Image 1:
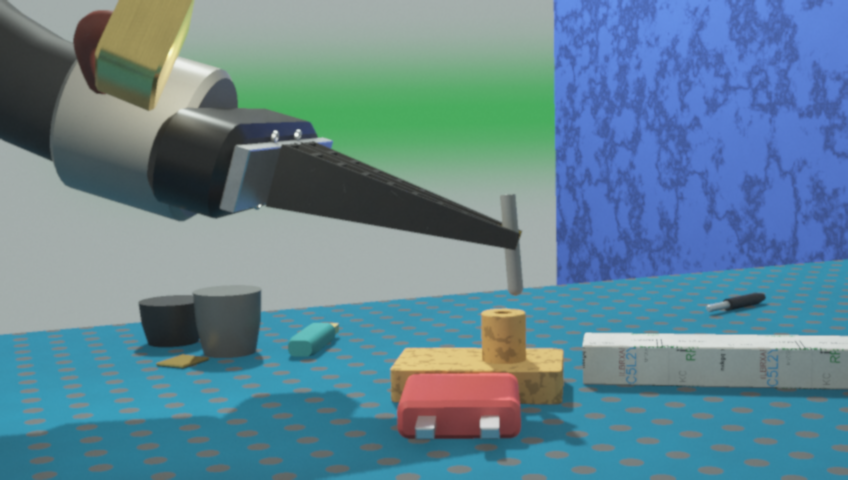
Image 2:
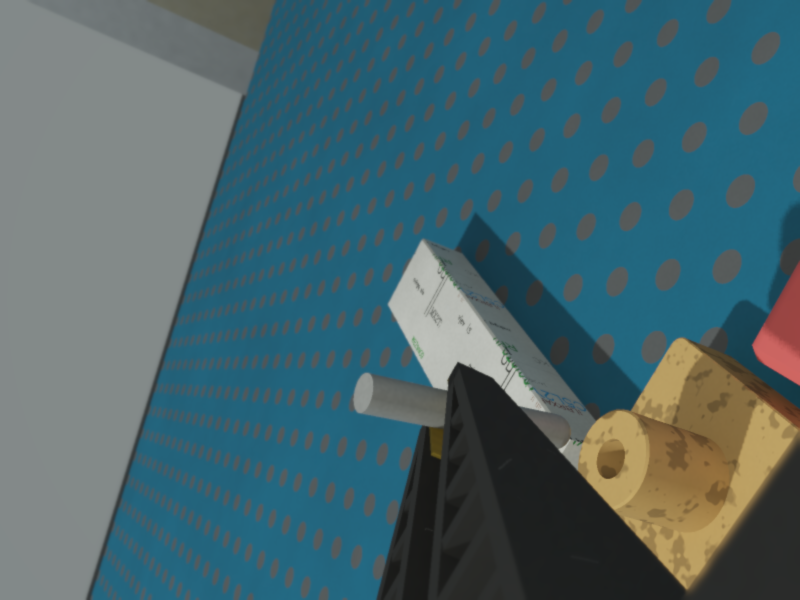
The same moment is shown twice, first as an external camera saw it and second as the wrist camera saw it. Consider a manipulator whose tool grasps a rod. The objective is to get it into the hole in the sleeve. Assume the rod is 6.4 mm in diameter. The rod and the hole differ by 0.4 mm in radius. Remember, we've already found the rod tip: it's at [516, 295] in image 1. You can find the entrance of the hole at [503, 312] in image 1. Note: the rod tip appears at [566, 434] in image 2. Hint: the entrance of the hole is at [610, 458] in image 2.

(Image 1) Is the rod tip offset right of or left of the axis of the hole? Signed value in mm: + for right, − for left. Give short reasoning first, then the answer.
Tip at [516, 295], hole at [503, 312]
Gap along the axis ≈ 6.9 mm
Pushed straight in, it lands at [516, 312]
Its miss has a component of 13.0 px right
Scale that way ≈ 2.45 px/mm
Offset = 13.0 / 2.45 = 5.3 mm
Final answer: 5.3
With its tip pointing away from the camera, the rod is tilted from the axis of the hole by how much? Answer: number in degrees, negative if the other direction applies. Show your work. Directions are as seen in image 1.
If it were straight, the rod would be seen about 81° from end-on
It's seen about 84° from end-on
Its rear end leans 84 - 81 = 3° farther from the camera, so its tip points closer to the camera
Final answer: -3
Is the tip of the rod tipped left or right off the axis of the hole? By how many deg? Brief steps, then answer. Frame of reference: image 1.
Tip at [516, 295]
30 mm back along its center line: [510, 222]
If it were straight, that would be at [515, 222]
The difference has a component of 5.0 px left
At about 2.47 px/mm, that's 5.0 / 2.47 = 2.0 mm
Its rear end leans asin(2.0 / 30) = 4° that way, so its tip points right
Final answer: right, 4°
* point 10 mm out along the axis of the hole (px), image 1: [503, 288]
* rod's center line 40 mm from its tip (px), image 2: [371, 394]
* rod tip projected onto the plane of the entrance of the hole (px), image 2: [595, 443]
